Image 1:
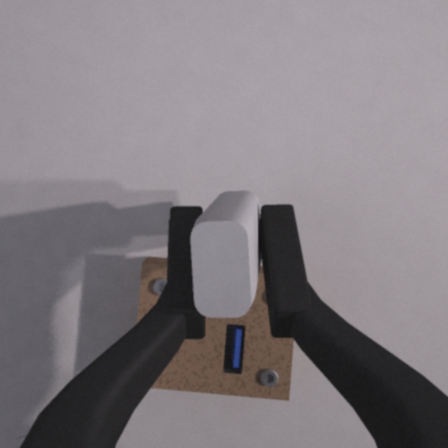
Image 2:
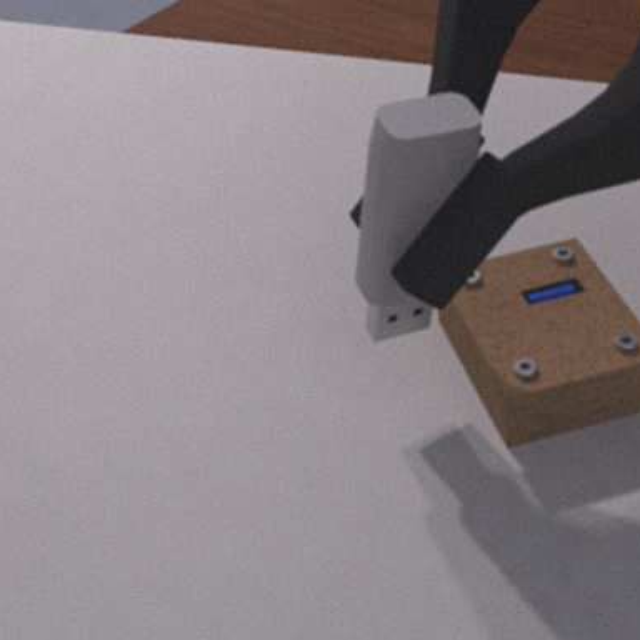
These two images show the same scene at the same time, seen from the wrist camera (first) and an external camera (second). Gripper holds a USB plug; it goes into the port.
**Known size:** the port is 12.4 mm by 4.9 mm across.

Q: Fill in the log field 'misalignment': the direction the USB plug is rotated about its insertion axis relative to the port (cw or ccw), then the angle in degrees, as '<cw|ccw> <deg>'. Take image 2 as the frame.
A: ccw 7
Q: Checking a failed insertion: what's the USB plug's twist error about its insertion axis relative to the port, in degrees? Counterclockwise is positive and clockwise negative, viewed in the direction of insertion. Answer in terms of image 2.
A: 7°
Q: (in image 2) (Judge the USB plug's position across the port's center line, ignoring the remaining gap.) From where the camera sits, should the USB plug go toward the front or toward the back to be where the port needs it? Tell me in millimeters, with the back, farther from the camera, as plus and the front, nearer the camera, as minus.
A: +12.1 mm
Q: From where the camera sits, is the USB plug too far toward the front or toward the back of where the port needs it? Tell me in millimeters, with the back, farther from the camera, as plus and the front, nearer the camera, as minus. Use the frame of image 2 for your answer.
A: -12.1 mm
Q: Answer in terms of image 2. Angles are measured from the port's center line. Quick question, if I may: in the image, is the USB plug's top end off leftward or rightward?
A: It is off 9° rightward.
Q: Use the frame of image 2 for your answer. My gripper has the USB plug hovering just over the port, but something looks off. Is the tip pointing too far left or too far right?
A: Too far left.
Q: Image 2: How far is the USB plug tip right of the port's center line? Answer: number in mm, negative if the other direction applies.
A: -30.7
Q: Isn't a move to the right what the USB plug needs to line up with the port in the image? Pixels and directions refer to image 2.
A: Yes
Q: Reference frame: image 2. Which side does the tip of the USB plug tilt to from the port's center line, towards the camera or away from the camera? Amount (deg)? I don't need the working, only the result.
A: 5 deg away
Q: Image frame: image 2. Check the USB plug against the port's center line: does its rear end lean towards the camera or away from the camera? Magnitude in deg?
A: 5 deg towards
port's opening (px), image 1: [234, 349]
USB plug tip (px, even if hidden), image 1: [242, 219]
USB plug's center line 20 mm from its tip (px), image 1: [235, 235]
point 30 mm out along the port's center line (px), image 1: [242, 393]
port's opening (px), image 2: [553, 291]
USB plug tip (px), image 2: [397, 328]
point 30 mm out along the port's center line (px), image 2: [561, 160]
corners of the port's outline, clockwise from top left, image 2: [519, 291], [576, 277], [586, 291], [529, 305]
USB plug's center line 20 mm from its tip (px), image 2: [408, 250]
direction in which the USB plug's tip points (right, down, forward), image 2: [-0.10, 0.64, 0.76]
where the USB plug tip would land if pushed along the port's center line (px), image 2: [397, 332]
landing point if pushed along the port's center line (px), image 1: [242, 219]
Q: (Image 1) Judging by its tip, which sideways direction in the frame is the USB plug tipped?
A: Right
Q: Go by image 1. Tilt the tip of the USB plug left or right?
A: Left
